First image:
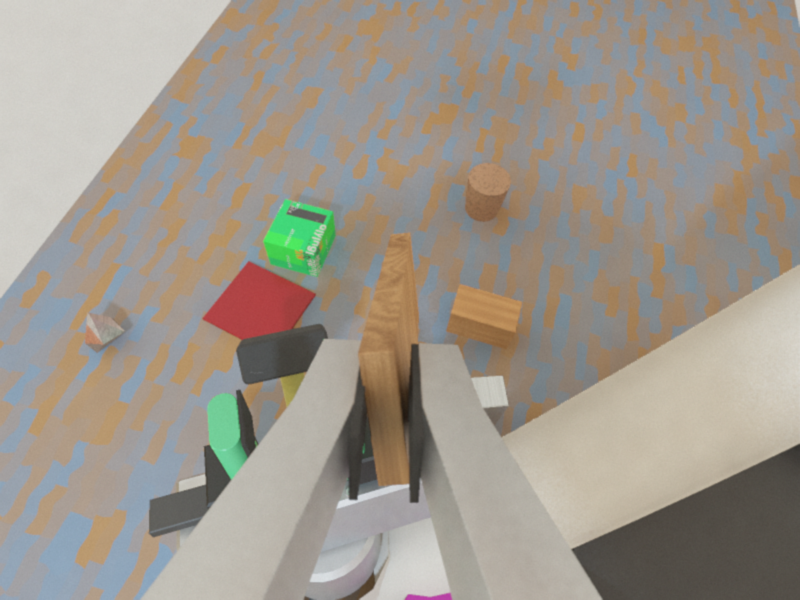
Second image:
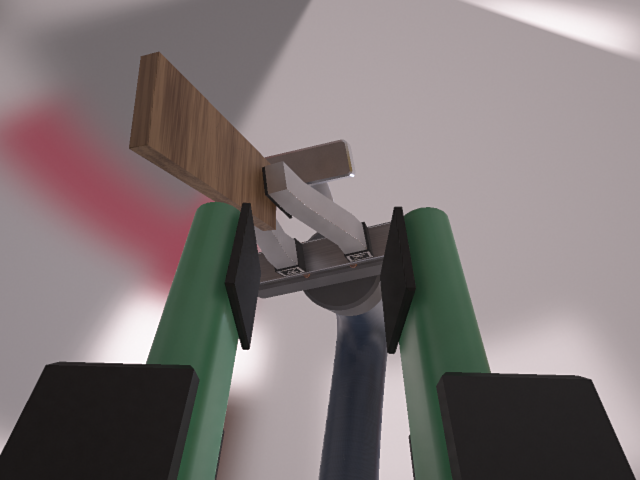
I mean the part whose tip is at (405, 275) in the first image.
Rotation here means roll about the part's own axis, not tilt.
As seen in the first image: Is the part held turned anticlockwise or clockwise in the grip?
anticlockwise
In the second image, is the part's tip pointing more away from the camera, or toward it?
toward
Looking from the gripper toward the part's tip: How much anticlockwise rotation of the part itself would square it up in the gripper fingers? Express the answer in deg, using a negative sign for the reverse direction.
-9
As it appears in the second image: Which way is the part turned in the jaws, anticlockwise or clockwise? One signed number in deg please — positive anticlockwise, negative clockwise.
-9
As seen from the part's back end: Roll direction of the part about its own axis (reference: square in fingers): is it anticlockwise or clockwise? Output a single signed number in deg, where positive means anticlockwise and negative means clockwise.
+9
